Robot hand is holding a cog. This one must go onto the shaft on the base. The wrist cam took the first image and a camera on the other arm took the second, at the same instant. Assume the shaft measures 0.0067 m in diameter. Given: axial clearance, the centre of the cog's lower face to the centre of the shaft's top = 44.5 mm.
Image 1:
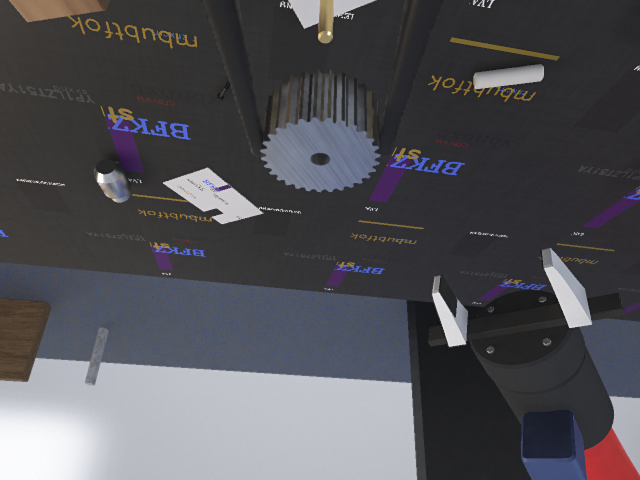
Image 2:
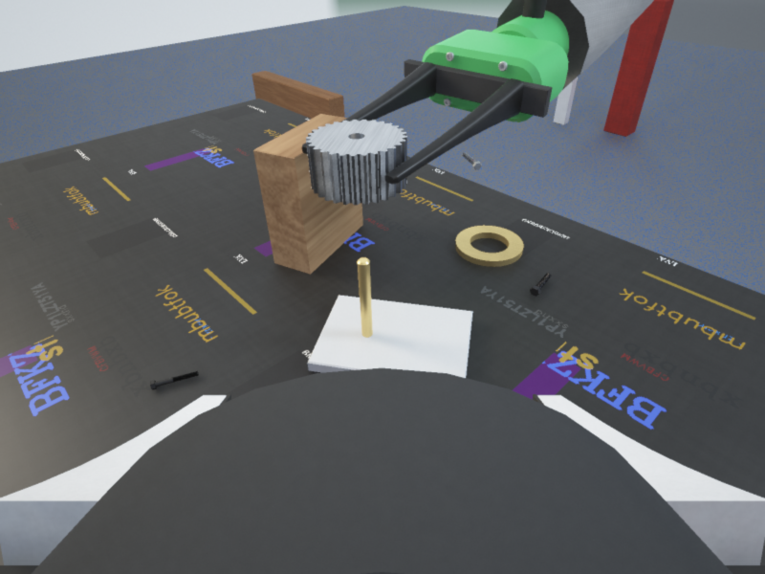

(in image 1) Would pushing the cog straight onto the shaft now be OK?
Yes. It's lined up and straight, so push it straight on.
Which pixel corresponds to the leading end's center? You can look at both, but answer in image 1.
[322, 114]
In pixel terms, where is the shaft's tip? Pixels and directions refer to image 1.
[325, 38]
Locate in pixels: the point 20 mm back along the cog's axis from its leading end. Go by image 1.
[320, 153]
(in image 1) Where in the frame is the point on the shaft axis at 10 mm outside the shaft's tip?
[324, 54]
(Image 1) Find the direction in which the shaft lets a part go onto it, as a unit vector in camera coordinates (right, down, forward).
[0.03, -0.89, 0.46]
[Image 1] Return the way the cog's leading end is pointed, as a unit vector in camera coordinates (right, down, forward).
[0.03, -0.89, 0.46]
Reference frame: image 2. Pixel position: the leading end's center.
[359, 182]
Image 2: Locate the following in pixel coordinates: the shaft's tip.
[363, 260]
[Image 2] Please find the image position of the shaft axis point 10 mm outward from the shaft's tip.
[362, 244]
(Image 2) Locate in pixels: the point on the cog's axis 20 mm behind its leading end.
[356, 142]
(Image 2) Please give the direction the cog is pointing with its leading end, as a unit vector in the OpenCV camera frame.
[0.02, 0.80, 0.60]
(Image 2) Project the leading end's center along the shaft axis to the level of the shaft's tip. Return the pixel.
[363, 260]
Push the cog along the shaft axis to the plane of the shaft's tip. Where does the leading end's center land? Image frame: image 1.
[325, 38]
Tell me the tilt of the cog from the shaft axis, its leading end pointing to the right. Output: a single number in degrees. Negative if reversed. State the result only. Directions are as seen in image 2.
0
